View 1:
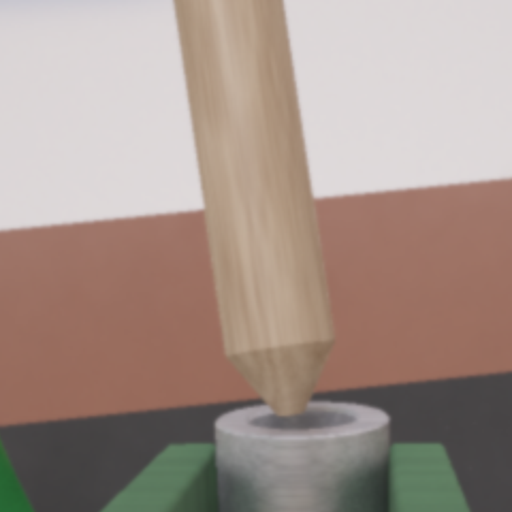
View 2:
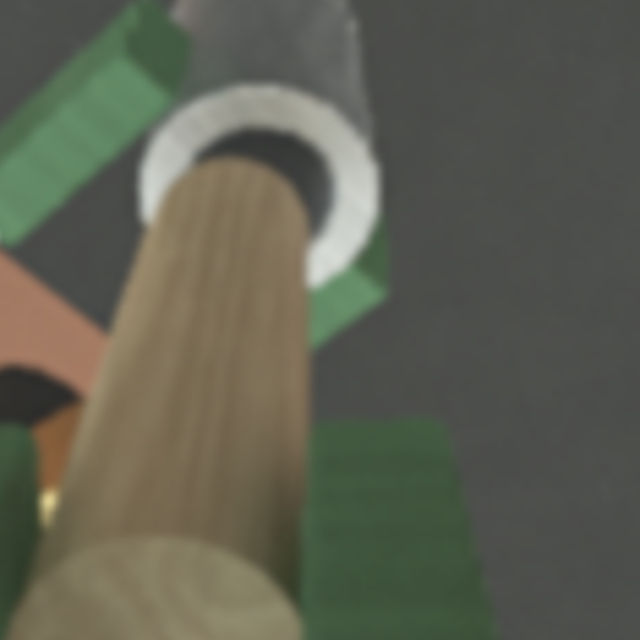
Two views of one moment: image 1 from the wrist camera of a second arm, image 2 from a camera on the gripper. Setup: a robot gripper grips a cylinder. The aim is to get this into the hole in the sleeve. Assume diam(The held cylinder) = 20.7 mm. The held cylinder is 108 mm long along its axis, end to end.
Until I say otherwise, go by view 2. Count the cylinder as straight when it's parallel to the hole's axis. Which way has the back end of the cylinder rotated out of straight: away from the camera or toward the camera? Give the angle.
Toward the camera, 10°
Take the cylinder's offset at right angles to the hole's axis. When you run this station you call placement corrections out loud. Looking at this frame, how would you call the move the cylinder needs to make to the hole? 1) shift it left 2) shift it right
2
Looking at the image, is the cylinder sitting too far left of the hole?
Yes
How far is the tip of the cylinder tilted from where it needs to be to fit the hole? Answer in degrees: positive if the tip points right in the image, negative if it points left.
+2°
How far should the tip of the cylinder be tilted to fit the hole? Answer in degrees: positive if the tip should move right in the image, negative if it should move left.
-2°
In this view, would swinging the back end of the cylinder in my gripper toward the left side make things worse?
Yes
